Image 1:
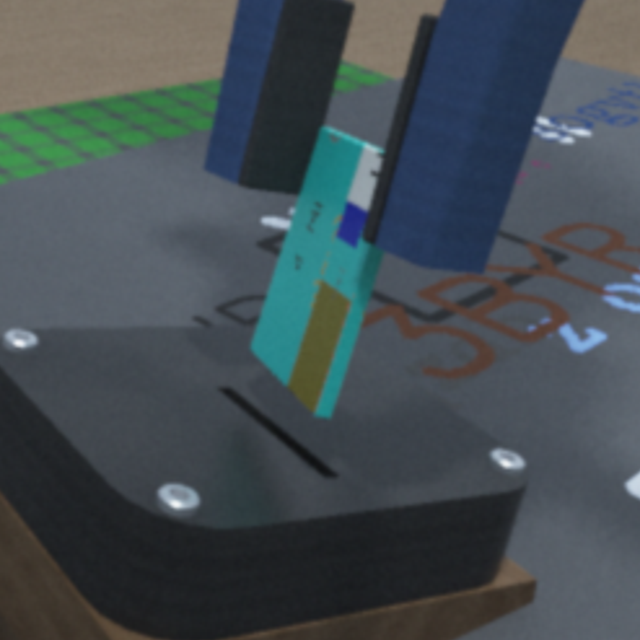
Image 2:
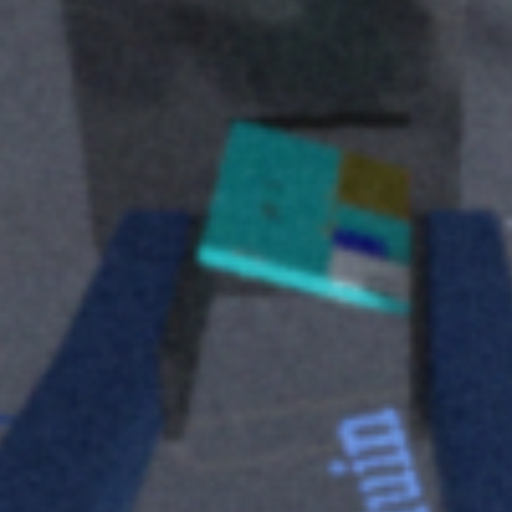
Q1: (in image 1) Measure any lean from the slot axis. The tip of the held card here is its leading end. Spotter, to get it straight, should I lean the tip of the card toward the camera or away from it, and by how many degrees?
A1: Away from the camera, 7°

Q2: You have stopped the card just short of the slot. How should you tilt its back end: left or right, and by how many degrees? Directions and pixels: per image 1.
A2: Left, 3°

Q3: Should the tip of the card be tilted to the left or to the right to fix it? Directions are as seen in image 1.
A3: The tip should be tilted to the right.

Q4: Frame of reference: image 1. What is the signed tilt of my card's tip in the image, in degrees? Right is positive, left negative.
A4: -3°
